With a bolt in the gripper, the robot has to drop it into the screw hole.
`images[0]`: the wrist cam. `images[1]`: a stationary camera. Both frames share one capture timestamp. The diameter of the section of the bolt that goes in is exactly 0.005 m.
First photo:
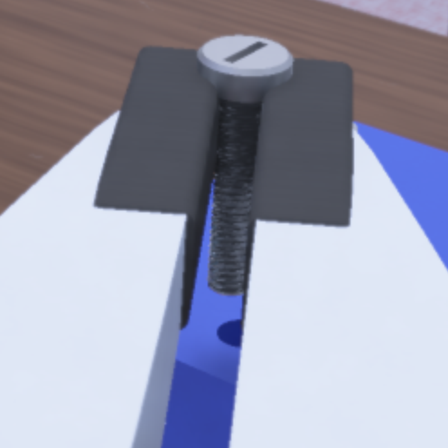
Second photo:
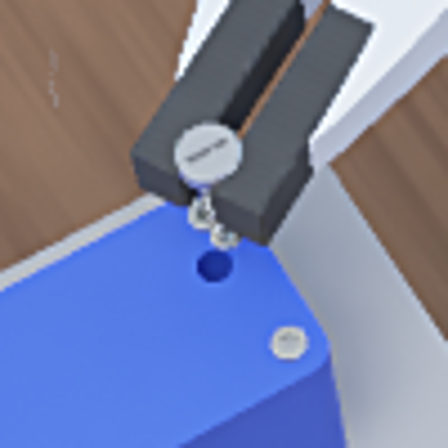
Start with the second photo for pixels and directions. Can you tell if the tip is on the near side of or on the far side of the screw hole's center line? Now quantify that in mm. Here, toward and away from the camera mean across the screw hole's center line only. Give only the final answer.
0.6 mm to the far side

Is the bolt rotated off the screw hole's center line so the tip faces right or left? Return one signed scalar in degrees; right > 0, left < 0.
0
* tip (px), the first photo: [229, 285]
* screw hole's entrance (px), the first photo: [241, 333]
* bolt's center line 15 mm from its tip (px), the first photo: [238, 157]
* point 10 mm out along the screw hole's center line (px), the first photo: [247, 253]
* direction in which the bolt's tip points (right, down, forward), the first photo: [-0.09, 0.91, 0.40]
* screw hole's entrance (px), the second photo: [214, 265]
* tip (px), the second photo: [226, 235]
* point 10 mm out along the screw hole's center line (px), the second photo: [207, 235]
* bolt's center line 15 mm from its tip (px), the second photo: [216, 188]
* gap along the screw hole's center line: 7.3 mm
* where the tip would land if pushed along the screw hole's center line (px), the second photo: [231, 258]
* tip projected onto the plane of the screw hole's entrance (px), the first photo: [225, 343]

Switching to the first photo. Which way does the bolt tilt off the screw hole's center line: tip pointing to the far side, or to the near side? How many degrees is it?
0 deg
